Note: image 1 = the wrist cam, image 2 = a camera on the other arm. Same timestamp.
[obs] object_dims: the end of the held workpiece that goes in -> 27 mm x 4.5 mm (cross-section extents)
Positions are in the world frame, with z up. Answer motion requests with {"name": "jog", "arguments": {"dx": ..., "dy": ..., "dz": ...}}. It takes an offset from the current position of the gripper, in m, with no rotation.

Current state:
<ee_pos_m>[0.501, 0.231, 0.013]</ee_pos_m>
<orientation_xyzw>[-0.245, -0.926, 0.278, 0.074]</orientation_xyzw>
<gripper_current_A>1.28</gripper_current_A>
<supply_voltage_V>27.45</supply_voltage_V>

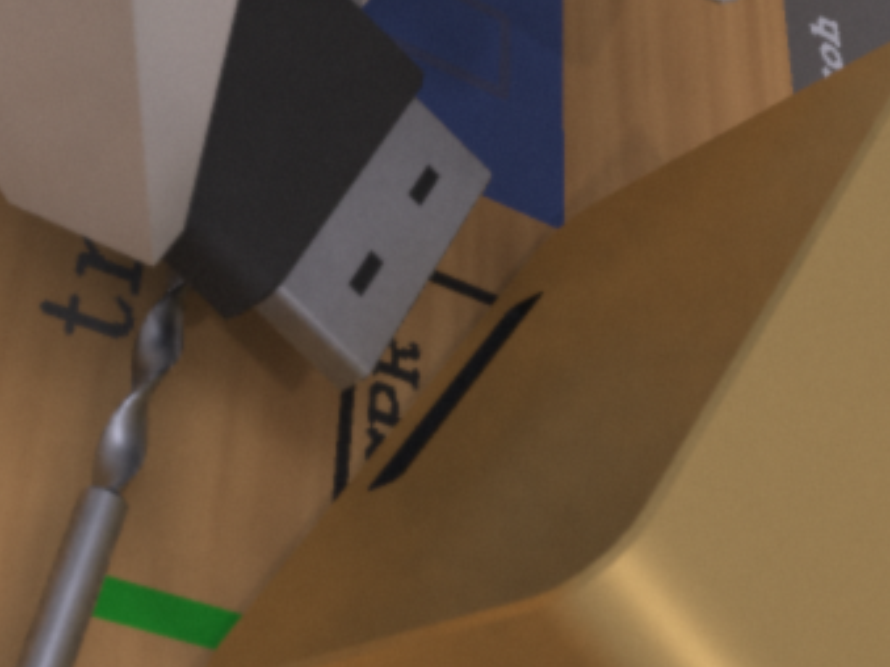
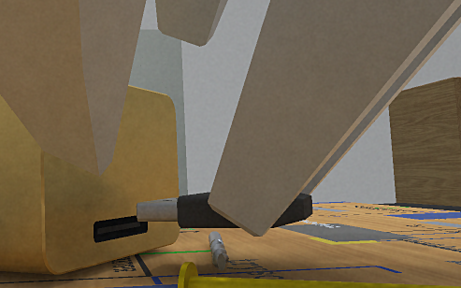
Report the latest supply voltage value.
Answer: 27.45 V

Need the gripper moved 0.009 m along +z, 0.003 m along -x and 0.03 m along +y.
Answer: {"name": "jog", "arguments": {"dx": -0.003, "dy": 0.030, "dz": 0.009}}
